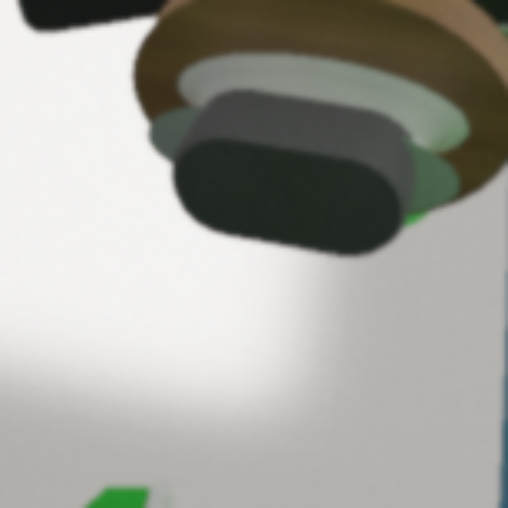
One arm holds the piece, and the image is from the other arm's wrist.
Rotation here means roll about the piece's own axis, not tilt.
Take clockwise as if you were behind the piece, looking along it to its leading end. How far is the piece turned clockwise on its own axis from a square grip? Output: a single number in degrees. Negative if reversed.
-12
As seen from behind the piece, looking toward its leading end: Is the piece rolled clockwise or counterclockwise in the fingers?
Counterclockwise
